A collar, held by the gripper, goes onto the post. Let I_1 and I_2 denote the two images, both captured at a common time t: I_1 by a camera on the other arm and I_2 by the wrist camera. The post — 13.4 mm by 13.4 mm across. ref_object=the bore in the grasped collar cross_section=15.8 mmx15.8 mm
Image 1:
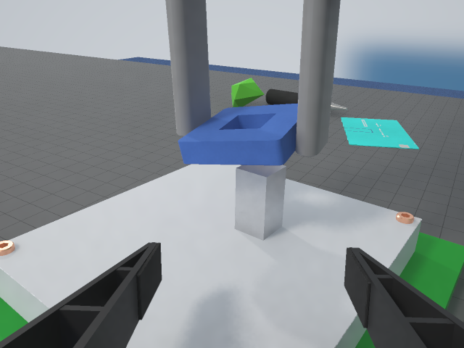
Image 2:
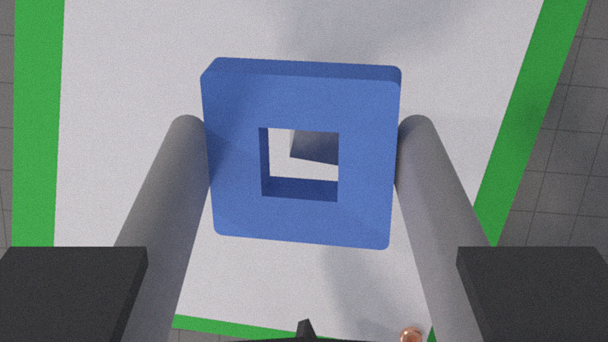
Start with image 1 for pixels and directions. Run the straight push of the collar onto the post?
No. Swing the collar's tail end 12 deg right, pivoting on its leading end. Turn it 11 deg clockwise, as seen from its tail end. Move the collar 3.7 mm right and 2.3 mm towards the camera. Then push it straight on.
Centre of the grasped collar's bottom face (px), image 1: (252, 143)
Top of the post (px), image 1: (261, 167)
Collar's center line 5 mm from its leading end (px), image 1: (249, 130)
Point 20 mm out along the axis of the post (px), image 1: (263, 113)
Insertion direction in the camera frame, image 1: [-0.01, 0.92, 0.39]
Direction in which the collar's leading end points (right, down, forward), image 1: [0.19, 0.90, 0.40]
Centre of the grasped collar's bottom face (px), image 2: (305, 146)
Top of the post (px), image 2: (324, 135)
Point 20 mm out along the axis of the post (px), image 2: (328, 172)
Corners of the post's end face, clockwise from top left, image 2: (300, 101), (360, 112), (346, 167), (289, 157)
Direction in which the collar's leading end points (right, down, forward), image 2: [0.17, -0.49, 0.86]
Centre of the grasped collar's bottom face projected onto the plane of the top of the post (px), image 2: (305, 132)
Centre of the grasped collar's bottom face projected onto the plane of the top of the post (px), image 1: (251, 164)
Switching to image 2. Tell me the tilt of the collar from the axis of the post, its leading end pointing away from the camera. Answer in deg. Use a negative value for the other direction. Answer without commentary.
-5
